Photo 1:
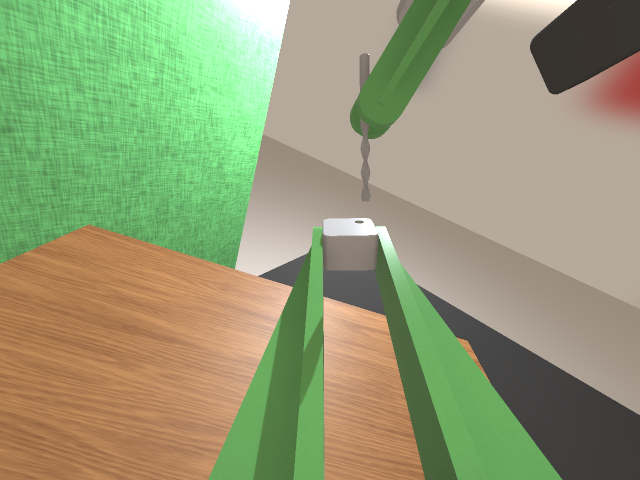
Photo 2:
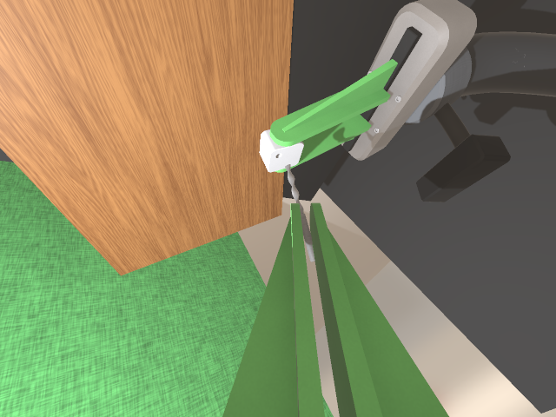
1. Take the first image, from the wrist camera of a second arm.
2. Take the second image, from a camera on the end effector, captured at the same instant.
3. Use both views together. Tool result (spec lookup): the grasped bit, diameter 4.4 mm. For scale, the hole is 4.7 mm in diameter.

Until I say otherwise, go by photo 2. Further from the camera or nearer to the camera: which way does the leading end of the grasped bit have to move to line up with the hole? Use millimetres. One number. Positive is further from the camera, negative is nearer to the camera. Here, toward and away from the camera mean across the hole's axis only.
+1.9
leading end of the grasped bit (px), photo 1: (365, 201)
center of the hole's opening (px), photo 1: (359, 221)
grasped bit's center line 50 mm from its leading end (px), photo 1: (364, 89)
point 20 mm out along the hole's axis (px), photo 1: (360, 182)
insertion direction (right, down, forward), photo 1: [0.02, 0.92, 0.39]
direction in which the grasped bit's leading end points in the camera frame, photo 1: [0.05, 0.98, 0.22]
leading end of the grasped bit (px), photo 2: (287, 165)
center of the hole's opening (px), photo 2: (278, 155)
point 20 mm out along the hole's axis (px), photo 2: (290, 179)
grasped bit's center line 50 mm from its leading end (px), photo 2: (307, 237)
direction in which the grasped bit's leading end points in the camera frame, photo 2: [-0.22, -0.90, 0.37]
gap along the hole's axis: 11.1 mm
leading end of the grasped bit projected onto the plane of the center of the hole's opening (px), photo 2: (281, 152)
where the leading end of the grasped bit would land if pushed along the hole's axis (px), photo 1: (364, 222)

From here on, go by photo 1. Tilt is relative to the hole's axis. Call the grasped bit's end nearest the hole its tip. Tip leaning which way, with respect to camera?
Toward the camera.

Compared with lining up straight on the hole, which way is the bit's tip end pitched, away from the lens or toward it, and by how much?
Toward the lens, 10°
